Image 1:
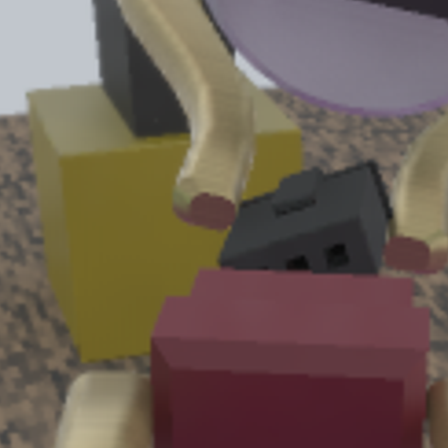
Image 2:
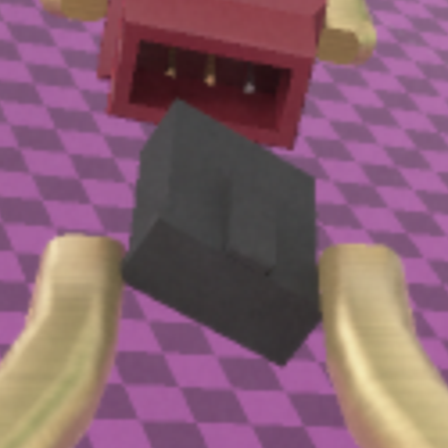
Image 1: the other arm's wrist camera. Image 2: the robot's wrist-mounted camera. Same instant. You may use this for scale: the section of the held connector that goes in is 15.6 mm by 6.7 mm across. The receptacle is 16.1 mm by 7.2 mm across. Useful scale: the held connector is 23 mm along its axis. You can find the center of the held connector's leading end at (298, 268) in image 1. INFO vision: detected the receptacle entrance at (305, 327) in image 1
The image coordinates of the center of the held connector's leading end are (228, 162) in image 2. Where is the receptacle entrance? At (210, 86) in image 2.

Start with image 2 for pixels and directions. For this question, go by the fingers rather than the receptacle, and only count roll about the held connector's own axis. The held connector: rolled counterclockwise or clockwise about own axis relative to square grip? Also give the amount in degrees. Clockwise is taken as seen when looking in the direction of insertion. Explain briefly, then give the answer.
Across its leading end, its midline runs from (158, 123) to (296, 201)
Square in the fingers, that would run from (147, 159) to (309, 166)
So it's rolled about 31° clockwise
So: clockwise, 31°
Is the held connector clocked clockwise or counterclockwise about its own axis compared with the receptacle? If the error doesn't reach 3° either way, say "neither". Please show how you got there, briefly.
Across its leading end, its midline runs from (158, 123) to (296, 201)
Matched to the receptacle, that would run from (148, 147) to (307, 178)
So it's rolled about 21° clockwise
So: clockwise
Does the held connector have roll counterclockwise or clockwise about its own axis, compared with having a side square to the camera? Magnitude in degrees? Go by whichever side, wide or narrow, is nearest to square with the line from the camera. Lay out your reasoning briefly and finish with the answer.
Across its leading end, its midline runs from (158, 123) to (296, 201)
Square to the camera, that would run from (147, 158) to (309, 166)
So it's rolled about 30° clockwise
So: clockwise, 30°
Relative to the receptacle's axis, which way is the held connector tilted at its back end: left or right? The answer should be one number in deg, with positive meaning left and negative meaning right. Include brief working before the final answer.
Leading end at (228, 162)
20 mm back along its center line: (223, 274)
If it were straight, that would be at (228, 265)
The difference has a component of 5.0 px left
At about 11.46 px/mm, that's 5.0 / 11.46 = 0.4 mm
Its back end leans asin(0.4 / 20) = 1° that way, so its leading end points right
So: +1
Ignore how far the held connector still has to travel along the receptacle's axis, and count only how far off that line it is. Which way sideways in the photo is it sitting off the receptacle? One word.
right
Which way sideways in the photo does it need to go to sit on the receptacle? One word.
left
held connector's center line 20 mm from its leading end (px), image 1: (312, 217)
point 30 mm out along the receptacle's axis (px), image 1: (323, 228)
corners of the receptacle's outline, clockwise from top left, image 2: (139, 39), (293, 69), (278, 131), (127, 103)
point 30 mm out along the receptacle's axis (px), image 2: (208, 223)
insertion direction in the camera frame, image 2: [-0.04, -0.56, 0.83]
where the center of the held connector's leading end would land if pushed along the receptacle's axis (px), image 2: (228, 90)
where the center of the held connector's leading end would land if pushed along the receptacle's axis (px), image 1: (285, 327)
